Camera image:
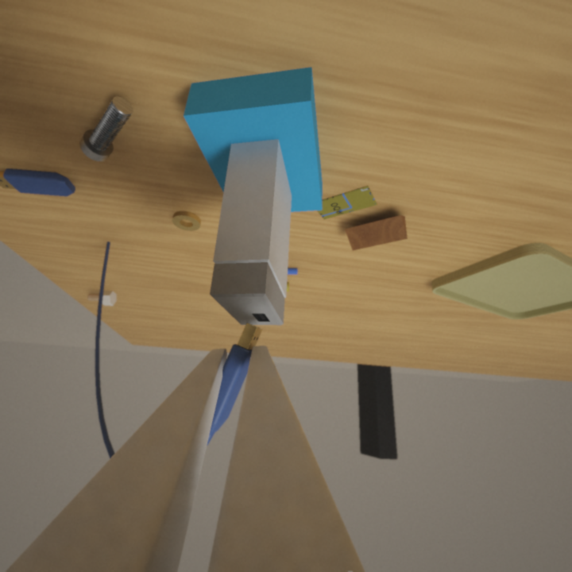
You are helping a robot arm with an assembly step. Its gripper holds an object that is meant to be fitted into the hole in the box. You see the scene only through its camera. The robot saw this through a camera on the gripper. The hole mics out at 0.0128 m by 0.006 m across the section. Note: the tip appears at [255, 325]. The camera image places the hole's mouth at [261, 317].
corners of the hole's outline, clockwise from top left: [251, 313], [264, 313], [270, 321], [258, 321]
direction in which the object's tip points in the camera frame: [0.39, -0.91, 0.14]
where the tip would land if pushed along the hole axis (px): [255, 316]
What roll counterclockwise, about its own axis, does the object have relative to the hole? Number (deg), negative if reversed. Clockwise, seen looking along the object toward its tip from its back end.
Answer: -5
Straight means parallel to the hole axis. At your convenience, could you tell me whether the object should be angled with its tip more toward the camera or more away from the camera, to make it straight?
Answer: Away
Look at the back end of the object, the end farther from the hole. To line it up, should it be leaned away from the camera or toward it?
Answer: Toward it
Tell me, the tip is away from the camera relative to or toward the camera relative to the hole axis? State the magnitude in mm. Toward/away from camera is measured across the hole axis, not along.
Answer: toward, 2.0 mm
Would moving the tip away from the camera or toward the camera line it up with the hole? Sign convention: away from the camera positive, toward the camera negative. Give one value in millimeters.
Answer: 2.0
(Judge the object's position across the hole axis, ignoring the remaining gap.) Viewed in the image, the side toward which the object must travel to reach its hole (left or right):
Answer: Right
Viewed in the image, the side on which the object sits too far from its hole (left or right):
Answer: Left
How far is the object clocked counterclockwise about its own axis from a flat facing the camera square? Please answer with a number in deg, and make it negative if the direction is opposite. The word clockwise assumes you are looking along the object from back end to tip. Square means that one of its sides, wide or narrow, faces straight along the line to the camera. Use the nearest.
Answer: 13
